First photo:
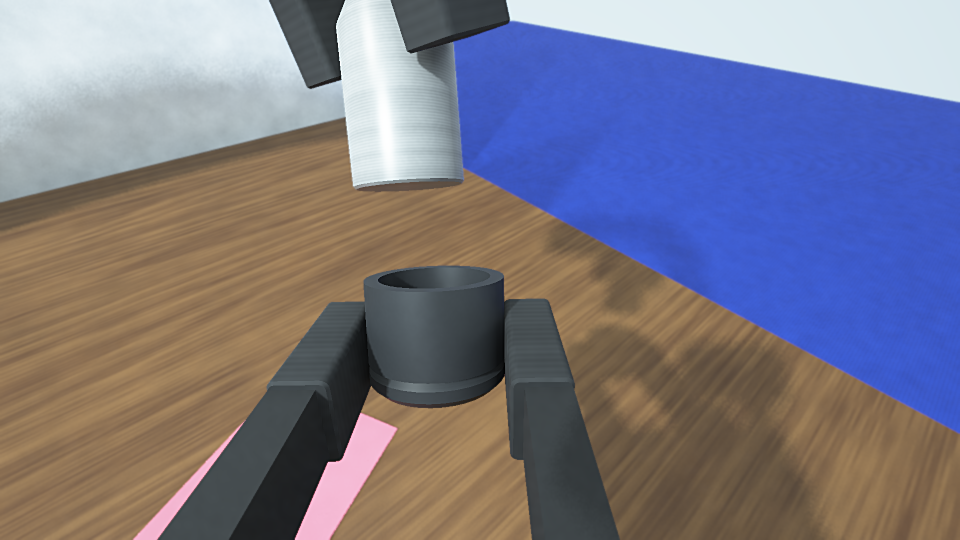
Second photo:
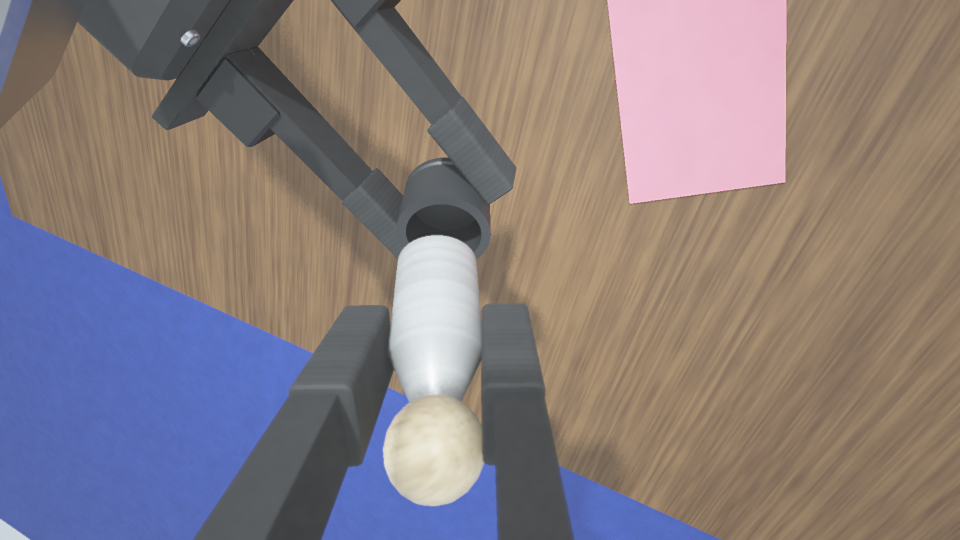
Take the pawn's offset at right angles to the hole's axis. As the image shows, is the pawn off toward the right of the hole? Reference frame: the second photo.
No

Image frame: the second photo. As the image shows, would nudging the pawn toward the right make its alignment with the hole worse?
No

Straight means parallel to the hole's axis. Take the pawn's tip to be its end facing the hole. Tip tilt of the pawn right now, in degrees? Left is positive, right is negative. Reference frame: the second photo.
+4°

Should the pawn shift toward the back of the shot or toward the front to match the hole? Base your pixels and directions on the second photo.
Toward the back

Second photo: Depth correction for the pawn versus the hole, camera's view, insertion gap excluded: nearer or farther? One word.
farther
